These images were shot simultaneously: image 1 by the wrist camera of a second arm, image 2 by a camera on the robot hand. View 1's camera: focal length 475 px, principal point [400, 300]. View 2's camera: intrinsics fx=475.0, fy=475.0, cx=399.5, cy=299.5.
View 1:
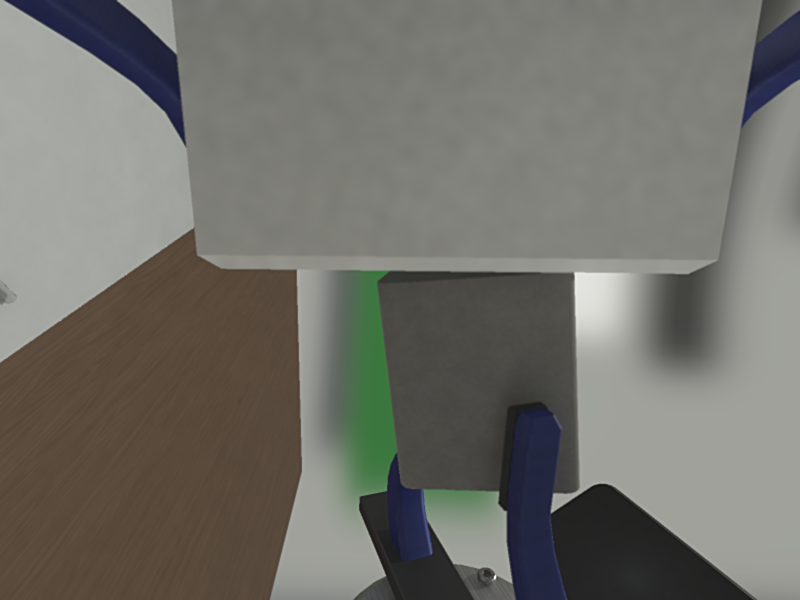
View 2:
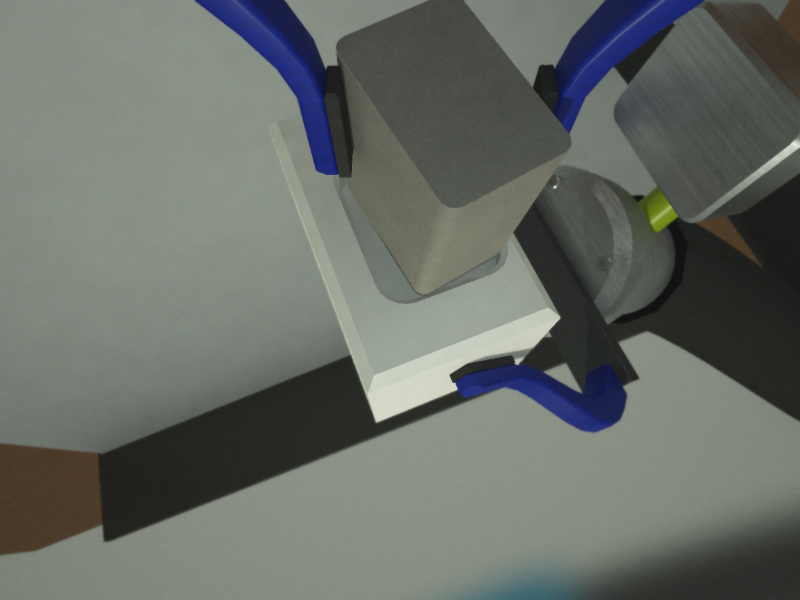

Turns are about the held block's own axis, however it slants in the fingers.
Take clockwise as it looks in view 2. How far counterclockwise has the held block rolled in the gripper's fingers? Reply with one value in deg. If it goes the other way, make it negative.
31
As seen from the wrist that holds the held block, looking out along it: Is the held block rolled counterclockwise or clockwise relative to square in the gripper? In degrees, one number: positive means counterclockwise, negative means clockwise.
31
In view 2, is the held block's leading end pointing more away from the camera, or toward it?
Away
